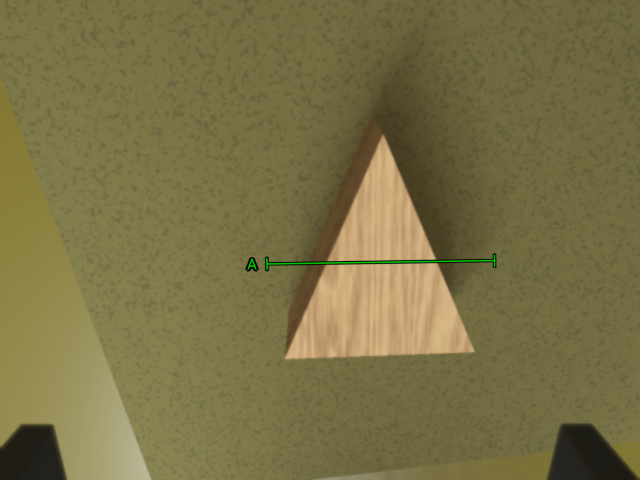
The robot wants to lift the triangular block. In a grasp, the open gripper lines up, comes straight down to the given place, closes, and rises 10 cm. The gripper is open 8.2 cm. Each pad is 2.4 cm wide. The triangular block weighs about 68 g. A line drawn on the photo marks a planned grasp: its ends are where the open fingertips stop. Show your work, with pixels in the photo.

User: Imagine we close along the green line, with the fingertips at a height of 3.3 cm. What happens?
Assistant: Open fingertips: (266, 263) and (494, 260)
Way in: clear.
The fingers overlap it by 0.3 cm from their tips.
Width at the pads: 4.9 cm
Once gripped, the pads press on it about 25° from head-on.
Weight: about 68 g
Center of mass: (375, 268), 0.9 cm horizontally from the middle of where it's gripped
The pads can hold that.
Answer: It's held firmly, and lifts cleanly.
